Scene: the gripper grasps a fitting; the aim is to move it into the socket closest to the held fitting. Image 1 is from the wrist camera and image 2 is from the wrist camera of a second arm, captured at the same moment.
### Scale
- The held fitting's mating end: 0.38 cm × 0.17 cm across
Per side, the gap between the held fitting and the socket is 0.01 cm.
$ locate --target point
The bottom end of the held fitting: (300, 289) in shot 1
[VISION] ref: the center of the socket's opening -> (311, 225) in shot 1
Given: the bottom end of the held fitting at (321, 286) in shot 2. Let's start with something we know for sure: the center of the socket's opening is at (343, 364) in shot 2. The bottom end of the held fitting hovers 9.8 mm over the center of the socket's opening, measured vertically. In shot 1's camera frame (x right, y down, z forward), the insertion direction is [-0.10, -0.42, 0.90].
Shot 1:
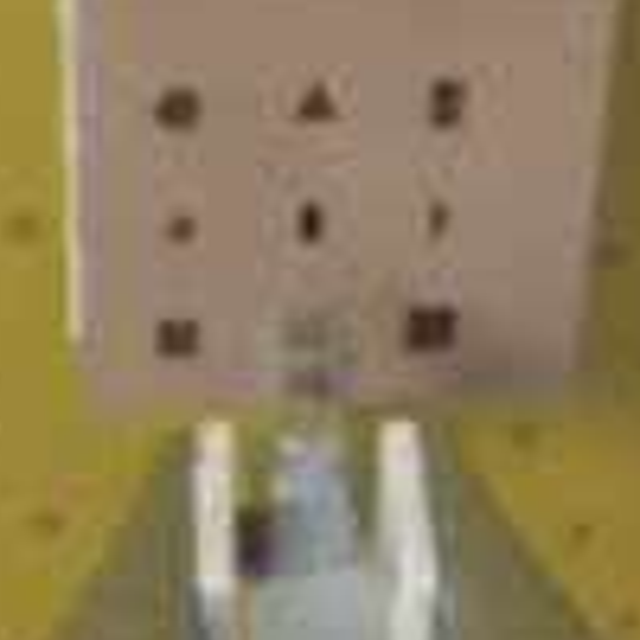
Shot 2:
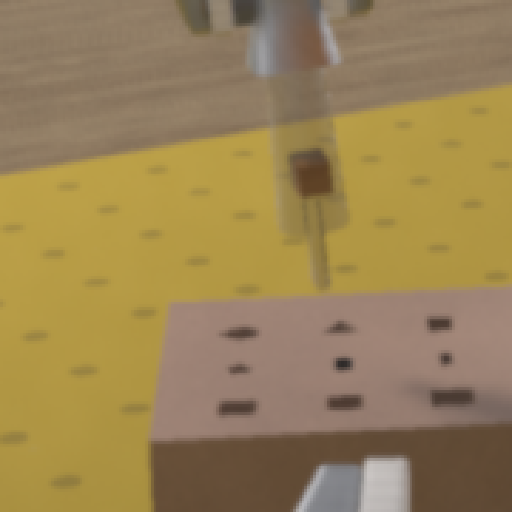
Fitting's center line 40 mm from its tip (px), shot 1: (320, 584)
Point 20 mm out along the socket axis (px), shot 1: (341, 344)
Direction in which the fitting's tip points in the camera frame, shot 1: [-0.01, -0.41, 0.91]
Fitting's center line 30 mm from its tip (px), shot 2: (290, 34)
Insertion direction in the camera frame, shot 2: [0.01, 0.98, 0.21]
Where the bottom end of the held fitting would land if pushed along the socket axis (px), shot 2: (324, 367)
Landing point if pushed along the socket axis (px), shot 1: (287, 232)
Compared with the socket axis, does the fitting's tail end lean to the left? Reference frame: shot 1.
Yes
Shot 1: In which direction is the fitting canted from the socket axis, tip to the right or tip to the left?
Right
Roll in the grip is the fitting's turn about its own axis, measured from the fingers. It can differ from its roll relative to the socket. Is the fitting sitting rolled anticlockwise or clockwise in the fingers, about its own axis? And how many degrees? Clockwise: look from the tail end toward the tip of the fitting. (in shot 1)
Hard to tell from this view: somewhere between 31° clockwise and 12° anticlockwise. A closer look or another angle would help.
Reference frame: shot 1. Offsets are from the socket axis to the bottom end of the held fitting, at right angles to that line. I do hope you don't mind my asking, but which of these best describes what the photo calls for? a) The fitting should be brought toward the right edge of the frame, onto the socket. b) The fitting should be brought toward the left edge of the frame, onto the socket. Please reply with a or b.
a
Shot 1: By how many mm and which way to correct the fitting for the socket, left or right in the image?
2.3 mm right
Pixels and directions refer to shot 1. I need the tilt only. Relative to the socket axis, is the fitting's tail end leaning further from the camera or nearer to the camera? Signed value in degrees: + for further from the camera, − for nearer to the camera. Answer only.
-2
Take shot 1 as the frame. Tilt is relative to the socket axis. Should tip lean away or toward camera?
toward
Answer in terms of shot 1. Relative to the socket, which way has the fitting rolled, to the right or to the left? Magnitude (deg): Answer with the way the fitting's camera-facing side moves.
Unclear from this view: probably between 13° left and 30° right. A closer look or another angle would help.
